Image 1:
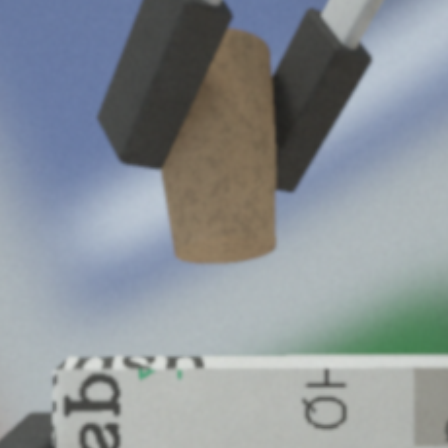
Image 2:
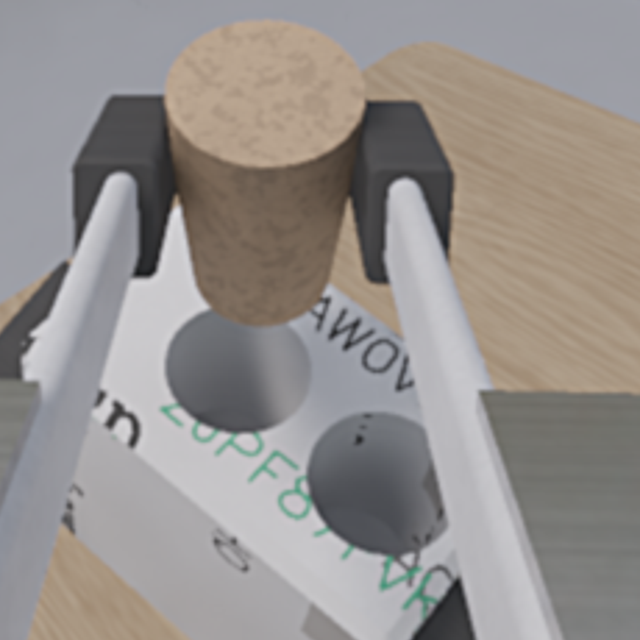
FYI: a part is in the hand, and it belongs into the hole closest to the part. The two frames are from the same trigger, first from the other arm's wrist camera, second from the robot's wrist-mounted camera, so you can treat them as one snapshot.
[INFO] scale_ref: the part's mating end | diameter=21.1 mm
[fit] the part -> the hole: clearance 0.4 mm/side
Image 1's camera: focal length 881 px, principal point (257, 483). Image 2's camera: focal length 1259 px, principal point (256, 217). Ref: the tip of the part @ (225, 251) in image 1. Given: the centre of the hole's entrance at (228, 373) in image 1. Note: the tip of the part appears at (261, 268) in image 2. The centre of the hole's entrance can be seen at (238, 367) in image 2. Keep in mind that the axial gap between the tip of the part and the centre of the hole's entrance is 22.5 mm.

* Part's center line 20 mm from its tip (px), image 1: (215, 140)
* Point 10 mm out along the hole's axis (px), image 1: (228, 316)
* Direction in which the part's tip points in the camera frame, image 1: [0.09, 1.00, 0.00]
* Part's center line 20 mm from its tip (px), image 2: (263, 173)
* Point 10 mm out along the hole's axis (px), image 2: (244, 332)
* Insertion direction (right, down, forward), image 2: [-0.10, 0.59, 0.80]
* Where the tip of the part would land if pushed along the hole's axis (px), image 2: (246, 353)
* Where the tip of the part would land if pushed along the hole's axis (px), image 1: (225, 375)
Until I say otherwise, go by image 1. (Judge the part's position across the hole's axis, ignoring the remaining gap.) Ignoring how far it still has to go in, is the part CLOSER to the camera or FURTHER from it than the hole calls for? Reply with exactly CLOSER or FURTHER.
FURTHER
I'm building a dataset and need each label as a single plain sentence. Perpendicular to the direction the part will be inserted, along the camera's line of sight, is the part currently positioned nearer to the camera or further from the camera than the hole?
It is positioned further from the camera.
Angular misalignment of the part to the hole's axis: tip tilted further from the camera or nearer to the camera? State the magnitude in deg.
2° further
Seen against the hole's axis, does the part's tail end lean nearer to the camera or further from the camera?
Nearer
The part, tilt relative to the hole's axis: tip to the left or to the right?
Right
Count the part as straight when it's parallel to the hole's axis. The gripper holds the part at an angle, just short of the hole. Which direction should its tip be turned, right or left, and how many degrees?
Left, 5 degrees
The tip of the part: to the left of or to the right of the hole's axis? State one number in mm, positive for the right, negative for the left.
-0.6
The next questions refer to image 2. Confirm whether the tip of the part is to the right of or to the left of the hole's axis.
Right
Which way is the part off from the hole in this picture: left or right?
right
